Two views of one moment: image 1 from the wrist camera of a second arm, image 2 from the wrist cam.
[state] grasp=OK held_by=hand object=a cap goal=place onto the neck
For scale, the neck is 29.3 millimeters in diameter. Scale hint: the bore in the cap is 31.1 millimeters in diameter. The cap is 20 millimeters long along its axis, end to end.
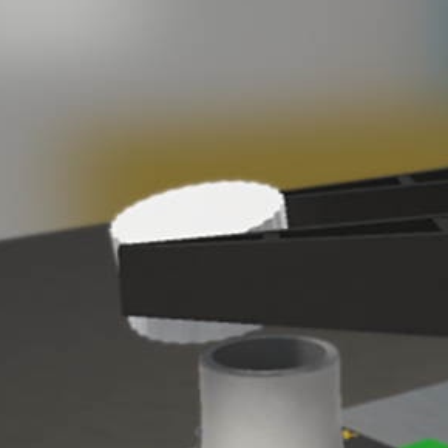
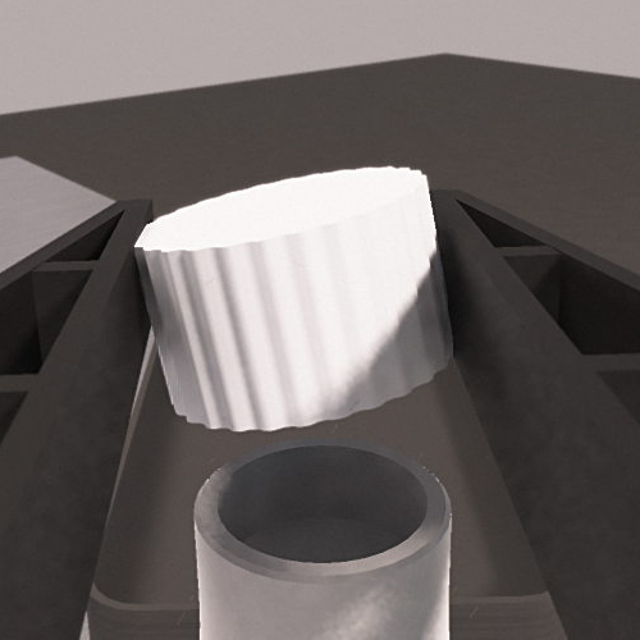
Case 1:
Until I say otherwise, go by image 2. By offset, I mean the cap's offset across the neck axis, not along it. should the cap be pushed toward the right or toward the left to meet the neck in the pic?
toward the right
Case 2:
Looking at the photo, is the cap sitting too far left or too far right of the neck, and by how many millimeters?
Too far left, 0.9 mm
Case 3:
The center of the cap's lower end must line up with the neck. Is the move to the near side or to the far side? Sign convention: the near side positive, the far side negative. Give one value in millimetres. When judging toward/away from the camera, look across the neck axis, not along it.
11.5
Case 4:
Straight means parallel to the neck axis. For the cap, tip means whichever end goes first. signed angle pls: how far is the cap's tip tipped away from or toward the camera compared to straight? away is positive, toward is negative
-5°
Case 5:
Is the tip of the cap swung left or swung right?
It's swung right.
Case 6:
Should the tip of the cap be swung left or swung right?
It should be swung left.
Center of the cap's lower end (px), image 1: [211, 304]
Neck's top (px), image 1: [268, 353]
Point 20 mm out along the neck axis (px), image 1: [265, 259]
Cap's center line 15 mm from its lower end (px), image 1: [199, 237]
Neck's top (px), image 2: [321, 498]
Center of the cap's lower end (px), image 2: [312, 367]
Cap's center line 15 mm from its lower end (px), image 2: [286, 249]
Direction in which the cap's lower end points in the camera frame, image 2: [0.21, 0.95, 0.24]
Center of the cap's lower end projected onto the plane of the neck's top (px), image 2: [313, 447]
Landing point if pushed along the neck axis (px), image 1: [213, 355]
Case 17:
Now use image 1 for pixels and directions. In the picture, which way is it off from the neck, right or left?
left
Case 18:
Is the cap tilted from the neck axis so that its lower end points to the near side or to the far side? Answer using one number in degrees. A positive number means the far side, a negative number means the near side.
10
